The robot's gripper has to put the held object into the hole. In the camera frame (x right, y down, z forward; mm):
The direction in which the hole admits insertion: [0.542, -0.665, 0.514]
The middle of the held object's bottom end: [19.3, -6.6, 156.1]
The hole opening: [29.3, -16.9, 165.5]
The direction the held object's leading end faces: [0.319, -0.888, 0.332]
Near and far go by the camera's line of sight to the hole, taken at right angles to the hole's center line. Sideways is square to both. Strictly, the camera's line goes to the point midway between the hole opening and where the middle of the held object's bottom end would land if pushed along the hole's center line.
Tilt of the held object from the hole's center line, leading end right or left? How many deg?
left, 17.2°
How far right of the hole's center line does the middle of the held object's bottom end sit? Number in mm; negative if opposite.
-1.1
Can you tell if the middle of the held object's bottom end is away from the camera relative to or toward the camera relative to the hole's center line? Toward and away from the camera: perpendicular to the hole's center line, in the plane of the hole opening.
toward
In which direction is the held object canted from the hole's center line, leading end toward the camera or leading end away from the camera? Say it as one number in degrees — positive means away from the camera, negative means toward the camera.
-12.1
